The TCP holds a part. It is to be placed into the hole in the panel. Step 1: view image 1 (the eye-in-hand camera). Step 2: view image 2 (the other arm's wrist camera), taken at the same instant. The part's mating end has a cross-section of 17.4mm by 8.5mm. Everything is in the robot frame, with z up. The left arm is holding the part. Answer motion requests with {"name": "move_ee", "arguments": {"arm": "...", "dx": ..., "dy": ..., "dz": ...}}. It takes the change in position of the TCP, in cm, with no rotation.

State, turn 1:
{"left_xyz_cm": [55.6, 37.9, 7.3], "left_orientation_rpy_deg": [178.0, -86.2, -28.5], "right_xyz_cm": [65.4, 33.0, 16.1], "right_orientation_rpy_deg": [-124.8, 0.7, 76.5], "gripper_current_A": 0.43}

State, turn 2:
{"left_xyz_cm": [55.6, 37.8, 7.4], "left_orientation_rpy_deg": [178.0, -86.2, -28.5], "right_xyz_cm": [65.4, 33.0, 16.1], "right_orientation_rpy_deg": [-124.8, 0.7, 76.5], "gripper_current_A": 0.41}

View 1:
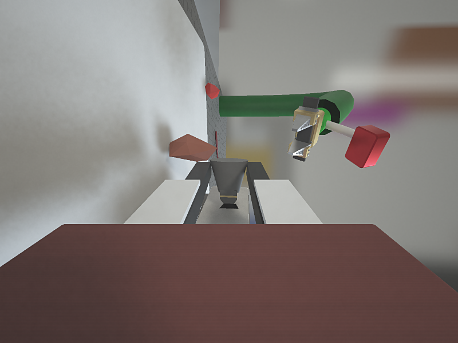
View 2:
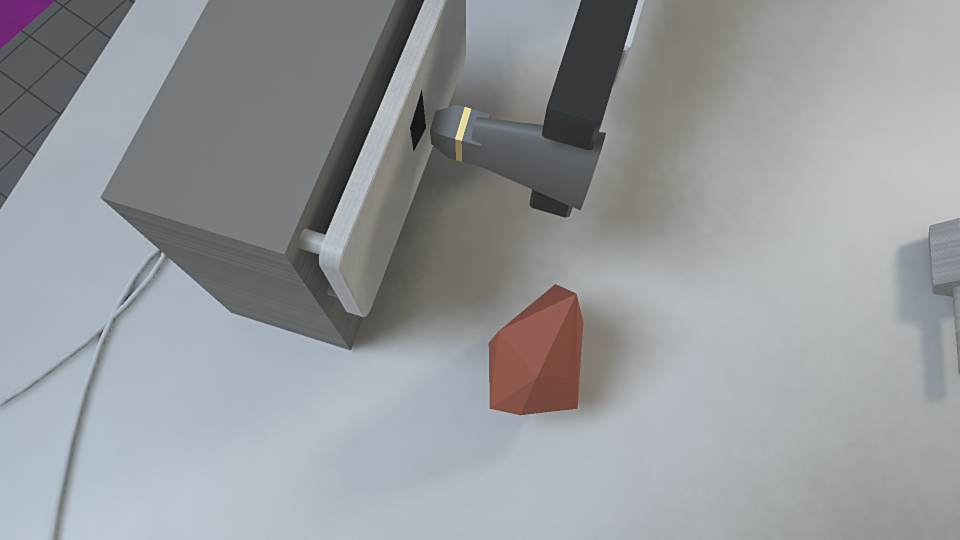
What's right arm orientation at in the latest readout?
[-124.8, 0.7, 76.5]
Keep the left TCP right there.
{"name": "move_ee", "arguments": {"arm": "left", "dx": 0.0, "dy": 0.0, "dz": 0.0}}
